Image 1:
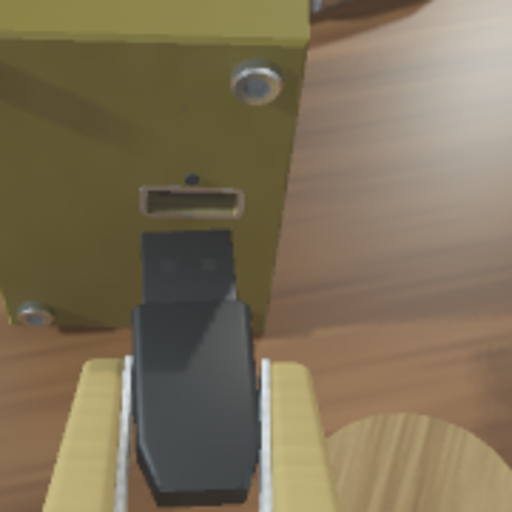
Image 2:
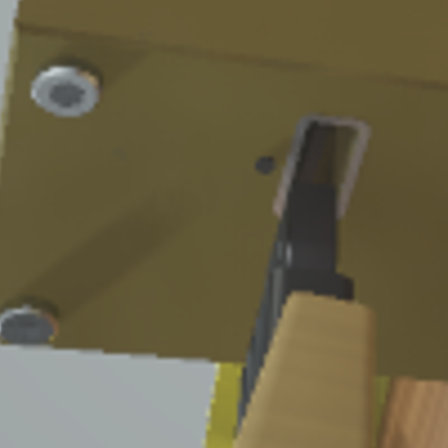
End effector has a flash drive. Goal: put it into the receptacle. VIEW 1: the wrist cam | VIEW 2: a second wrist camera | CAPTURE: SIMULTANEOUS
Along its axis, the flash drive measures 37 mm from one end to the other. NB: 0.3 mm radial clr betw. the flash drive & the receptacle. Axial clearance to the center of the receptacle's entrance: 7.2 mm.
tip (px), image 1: (186, 239)
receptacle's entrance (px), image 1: (191, 202)
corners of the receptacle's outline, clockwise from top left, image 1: (145, 190), (238, 192), (236, 215), (146, 212)
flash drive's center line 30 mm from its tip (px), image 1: (198, 444)
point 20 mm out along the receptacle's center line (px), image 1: (187, 329)
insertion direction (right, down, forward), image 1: [0.02, -0.90, 0.43]
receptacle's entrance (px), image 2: (321, 170)
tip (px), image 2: (302, 229)
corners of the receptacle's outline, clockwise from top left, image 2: (308, 120), (361, 127), (333, 217), (282, 211)
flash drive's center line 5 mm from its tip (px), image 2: (300, 268)
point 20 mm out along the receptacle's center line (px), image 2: (319, 340)
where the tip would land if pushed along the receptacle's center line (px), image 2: (303, 172)
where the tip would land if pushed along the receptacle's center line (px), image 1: (187, 195)

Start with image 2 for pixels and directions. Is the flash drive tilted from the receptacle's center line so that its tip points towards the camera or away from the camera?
away

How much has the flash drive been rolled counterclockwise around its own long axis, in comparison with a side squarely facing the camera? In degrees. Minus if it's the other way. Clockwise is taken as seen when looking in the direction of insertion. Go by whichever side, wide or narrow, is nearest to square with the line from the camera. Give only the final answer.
-9.4
